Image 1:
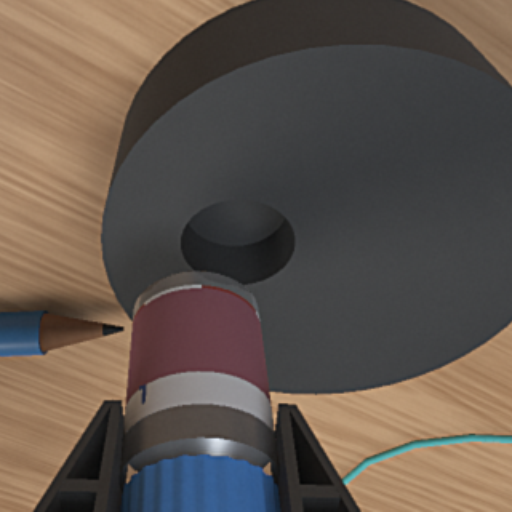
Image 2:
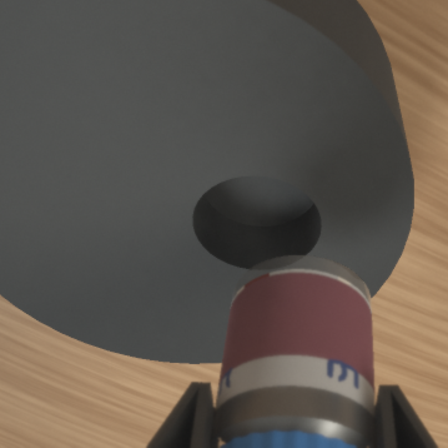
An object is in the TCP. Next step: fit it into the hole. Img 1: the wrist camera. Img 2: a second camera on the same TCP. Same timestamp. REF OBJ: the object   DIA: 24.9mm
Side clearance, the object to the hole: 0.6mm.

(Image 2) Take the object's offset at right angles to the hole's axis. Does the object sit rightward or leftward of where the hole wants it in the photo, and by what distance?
Rightward, 9.2 mm

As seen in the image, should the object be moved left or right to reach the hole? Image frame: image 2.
Left

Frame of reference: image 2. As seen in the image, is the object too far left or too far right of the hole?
Too far right

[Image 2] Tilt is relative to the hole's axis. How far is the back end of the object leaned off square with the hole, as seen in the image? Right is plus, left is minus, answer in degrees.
-2°

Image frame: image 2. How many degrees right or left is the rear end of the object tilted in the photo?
2° left.

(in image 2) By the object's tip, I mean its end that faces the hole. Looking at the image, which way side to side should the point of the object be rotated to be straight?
Left
